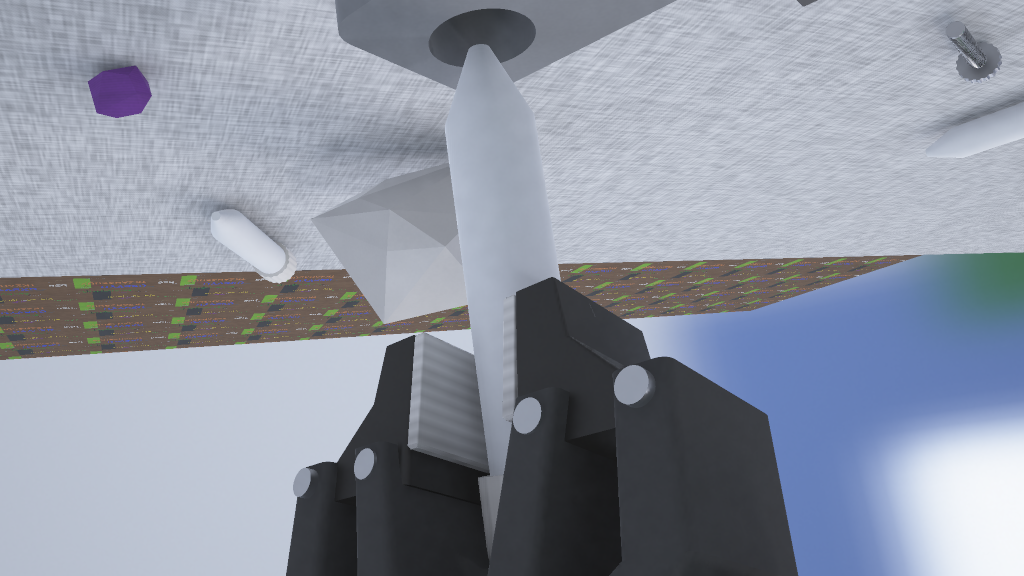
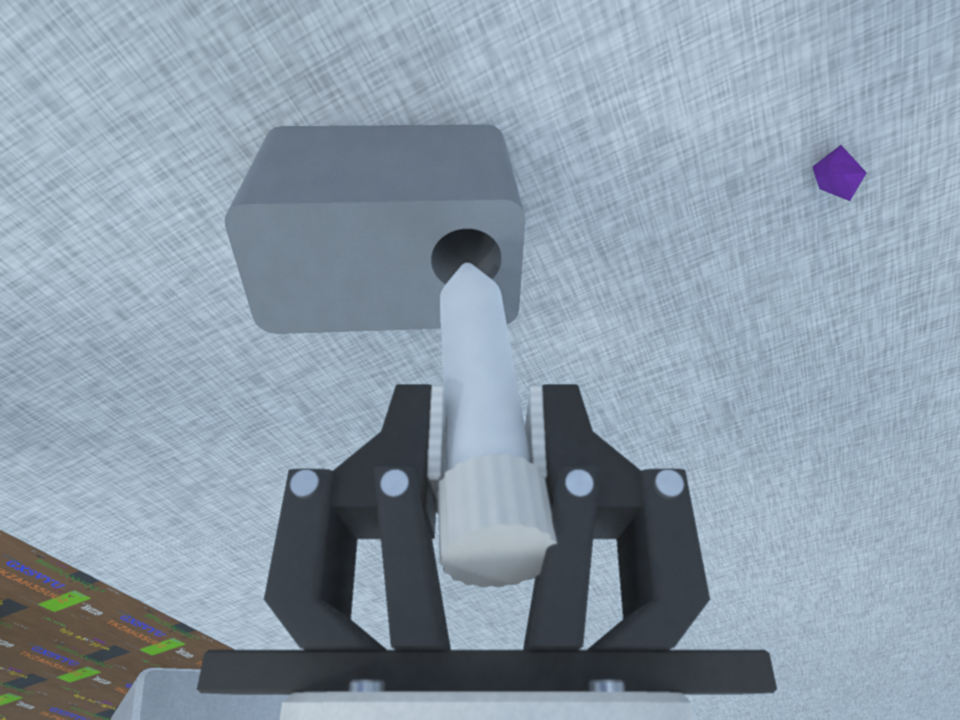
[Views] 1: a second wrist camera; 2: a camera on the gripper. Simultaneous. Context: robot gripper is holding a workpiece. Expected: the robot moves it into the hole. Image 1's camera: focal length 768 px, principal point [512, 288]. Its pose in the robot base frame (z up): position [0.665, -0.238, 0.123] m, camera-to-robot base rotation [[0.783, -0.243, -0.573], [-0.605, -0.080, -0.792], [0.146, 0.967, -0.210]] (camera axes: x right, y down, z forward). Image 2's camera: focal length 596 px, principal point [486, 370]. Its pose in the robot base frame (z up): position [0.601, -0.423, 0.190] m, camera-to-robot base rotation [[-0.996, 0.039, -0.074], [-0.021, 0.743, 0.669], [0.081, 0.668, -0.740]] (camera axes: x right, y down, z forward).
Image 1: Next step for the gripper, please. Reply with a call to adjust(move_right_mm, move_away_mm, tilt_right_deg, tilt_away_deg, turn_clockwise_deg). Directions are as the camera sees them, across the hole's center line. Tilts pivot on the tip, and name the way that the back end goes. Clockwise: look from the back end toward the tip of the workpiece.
adjust(0.8, 1.0, 0, 0, 0)

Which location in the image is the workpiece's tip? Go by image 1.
[479, 49]

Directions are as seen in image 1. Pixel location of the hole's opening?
[482, 39]

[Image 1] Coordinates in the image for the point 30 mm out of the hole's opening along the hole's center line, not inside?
[507, 201]

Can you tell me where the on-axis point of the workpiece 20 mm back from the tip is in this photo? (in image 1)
[494, 157]

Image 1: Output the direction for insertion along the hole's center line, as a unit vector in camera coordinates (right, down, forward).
[-0.15, -0.97, 0.21]

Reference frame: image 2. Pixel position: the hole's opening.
[466, 260]

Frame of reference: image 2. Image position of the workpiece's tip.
[467, 269]

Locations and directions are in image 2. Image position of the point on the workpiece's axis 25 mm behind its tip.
[473, 327]

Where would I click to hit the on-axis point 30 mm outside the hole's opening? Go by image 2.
[473, 329]

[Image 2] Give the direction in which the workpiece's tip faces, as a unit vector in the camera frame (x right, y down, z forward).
[-0.09, -0.67, 0.74]

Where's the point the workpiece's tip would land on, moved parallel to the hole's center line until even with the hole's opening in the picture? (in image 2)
[466, 264]

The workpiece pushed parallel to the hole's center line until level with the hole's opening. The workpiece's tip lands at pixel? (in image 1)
[477, 37]

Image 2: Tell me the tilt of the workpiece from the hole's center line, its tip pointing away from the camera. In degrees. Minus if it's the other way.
0
